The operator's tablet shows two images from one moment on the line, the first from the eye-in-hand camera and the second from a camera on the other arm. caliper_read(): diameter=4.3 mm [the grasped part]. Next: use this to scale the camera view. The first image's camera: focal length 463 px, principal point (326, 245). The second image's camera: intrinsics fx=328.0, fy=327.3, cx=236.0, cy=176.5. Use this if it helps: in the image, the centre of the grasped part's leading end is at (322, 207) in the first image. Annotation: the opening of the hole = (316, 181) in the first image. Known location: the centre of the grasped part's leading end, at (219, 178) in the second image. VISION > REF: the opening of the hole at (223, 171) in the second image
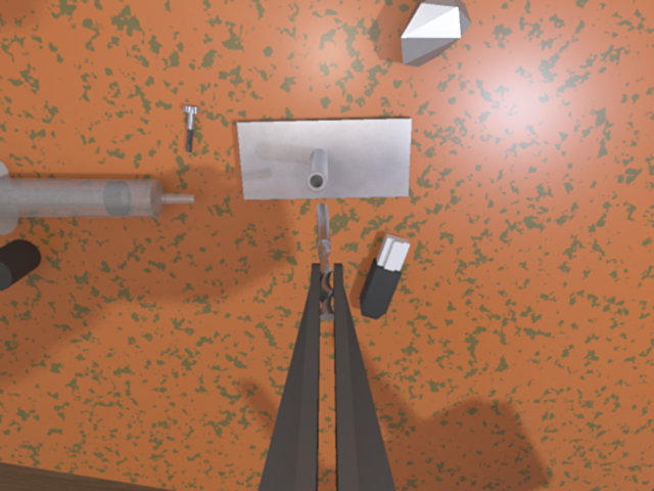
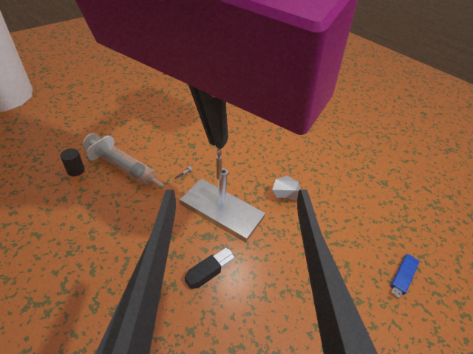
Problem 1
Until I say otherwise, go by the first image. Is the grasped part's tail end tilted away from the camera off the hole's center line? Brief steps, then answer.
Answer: Leading end at (322, 207)
50 mm back along its center line: (326, 284)
If it were straight, that would be at (319, 262)
The difference has a component of 22.3 px away from the camera
At about 3.32 px/mm, that's 22.3 / 3.32 = 6.7 mm
Its tail end leans asin(6.7 / 50) = 8° that way, so its leading end points towards the camera
Answer: yes
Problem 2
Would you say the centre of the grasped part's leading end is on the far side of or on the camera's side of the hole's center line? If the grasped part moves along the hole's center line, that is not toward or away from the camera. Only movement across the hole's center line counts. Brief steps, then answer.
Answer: The first image: leading end at (322, 207), hole at (316, 181)
The second image: leading end at (219, 178), hole at (223, 171)
Let g be the gap along the axis, d the offset away from the first image's camera, and s the offset to the right in the first image
s ≈ 2.7 mm
In the first image it looks 9.2 mm out along the axis: 0.24 g + 0.97 d - 0.03 s = 9.2
In the second image it looks -6.0 mm out along the axis: 0.7 g - 0.57 d - 0.42 s = -6.0
Solving: g = 0.7 mm, d = 9.4 mm
Answer: far side
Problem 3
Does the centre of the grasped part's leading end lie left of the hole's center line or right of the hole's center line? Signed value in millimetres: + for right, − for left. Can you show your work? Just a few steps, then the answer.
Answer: Leading end at (322, 207), hole at (316, 181)
Gap along the axis ≈ 0.7 mm
Pushed straight in, it lands at (322, 207)
Its miss has a component of 7.4 px right
Scale that way ≈ 2.72 px/mm
Offset = 7.4 / 2.72 = 2.7 mm
Answer: 2.7
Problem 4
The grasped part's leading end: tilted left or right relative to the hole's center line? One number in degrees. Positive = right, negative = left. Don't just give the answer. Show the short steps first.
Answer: Leading end at (322, 207)
50 mm back along its center line: (326, 284)
If it were straight, that would be at (319, 262)
The difference has a component of 8.8 px right
At about 3.66 px/mm, that's 8.8 / 3.66 = 2.4 mm
Its tail end leans asin(2.4 / 50) = 3° that way, so its leading end points left
Answer: -3
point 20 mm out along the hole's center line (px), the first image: (314, 196)
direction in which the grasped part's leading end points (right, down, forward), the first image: [-0.03, -0.49, 0.87]
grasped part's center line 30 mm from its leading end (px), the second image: (218, 156)
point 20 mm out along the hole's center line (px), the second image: (224, 154)
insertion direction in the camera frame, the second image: [-0.08, 0.69, 0.72]
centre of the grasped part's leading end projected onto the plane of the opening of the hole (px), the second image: (219, 178)
